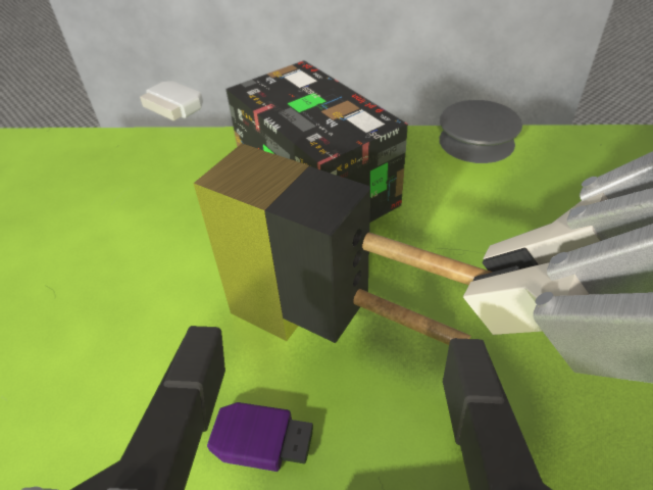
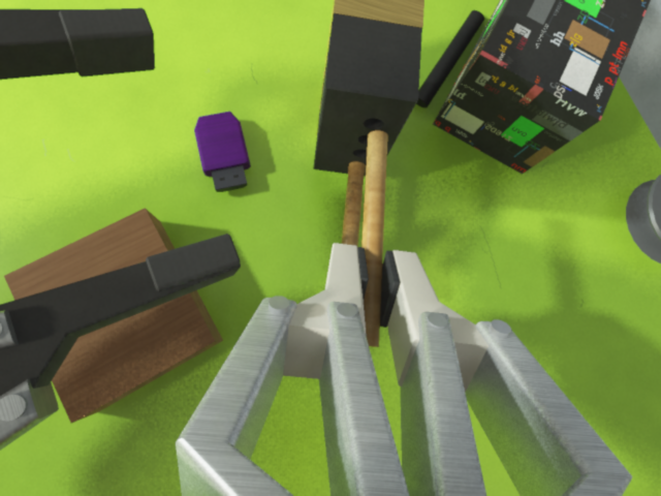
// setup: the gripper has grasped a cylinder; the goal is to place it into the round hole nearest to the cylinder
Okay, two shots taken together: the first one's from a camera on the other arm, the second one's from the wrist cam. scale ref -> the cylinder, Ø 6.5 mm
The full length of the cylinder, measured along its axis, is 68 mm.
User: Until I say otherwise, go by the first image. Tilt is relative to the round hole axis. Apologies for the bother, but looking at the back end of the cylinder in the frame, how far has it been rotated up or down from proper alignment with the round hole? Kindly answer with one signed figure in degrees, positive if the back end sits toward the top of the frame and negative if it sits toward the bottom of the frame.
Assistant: +2°
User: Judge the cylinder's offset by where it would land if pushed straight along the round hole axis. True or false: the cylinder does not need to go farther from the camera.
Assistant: True
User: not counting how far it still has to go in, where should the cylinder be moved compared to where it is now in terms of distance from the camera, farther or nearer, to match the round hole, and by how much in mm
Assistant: nearer, 3.3 mm
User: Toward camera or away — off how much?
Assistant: 3.3 mm away from the camera.
